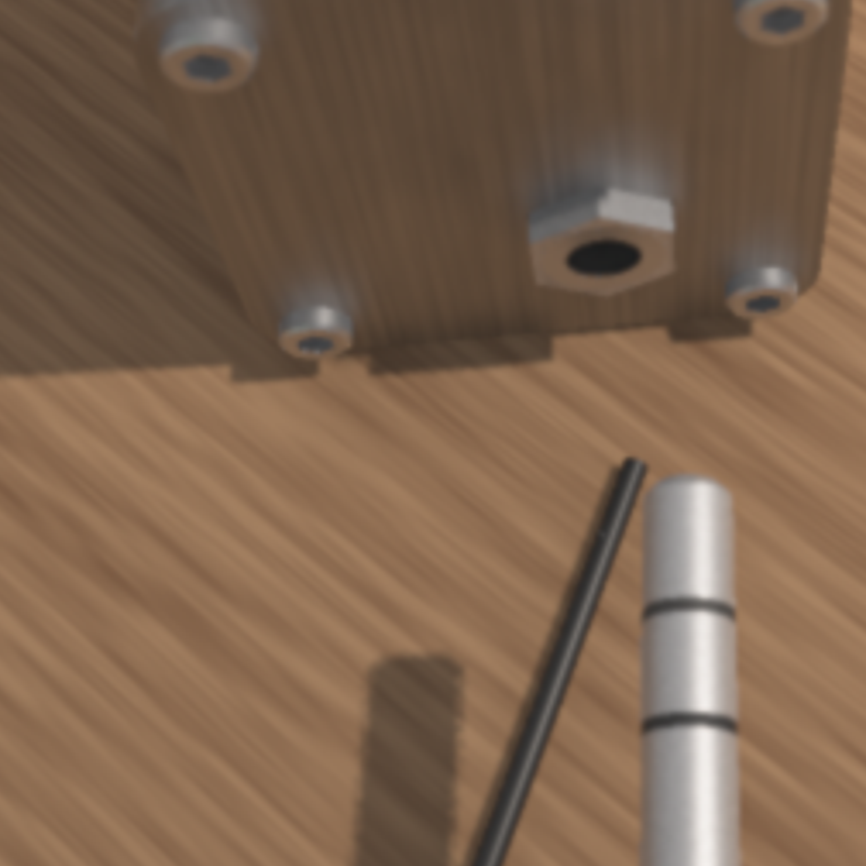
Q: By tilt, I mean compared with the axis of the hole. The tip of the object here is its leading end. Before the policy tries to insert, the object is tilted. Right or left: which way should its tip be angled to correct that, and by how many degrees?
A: Left, 5 degrees
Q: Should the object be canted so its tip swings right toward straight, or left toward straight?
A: Left
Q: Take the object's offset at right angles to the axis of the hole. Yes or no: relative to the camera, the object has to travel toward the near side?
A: No
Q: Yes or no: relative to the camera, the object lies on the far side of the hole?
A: No
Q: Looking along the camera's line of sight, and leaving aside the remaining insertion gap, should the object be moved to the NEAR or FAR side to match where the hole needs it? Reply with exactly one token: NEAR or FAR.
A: FAR
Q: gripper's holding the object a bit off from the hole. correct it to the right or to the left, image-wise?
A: to the left
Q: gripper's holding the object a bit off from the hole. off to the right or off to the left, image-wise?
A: to the right
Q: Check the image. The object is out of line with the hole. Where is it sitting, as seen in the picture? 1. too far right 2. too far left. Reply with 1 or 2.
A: 1
